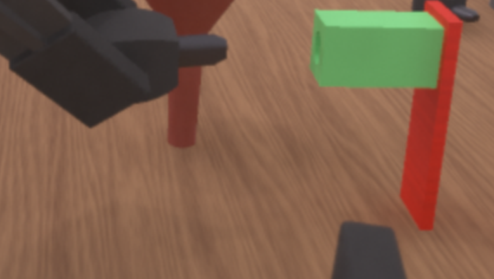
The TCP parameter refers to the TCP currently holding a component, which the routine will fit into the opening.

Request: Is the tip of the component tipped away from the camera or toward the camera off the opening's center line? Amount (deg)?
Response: away, 4°
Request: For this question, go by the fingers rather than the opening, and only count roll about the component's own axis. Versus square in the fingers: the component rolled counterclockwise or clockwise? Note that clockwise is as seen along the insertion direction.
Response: counterclockwise
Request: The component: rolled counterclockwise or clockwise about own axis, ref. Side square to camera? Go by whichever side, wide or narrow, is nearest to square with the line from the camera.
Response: clockwise
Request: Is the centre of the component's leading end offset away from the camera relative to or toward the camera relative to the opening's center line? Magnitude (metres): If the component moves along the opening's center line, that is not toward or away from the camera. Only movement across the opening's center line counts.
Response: Can't tell exactly from this view: somewhere between 0.0080 m toward and 0.0030 m away. A closer look or another angle would help.
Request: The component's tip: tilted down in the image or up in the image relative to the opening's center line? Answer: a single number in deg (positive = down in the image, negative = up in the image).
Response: -5
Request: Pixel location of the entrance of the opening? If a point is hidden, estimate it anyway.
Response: [317, 47]
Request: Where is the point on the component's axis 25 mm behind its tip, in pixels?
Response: [140, 54]
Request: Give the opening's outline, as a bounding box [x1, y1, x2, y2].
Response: [314, 30, 320, 64]
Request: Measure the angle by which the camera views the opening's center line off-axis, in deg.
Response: 77°
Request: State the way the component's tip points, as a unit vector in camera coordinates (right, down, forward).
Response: [0.98, -0.06, 0.21]
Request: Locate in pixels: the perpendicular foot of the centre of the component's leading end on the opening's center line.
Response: [225, 46]
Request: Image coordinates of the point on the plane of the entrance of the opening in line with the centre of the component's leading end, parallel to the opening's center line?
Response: [318, 50]
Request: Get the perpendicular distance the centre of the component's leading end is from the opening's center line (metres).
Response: 0.0020 m
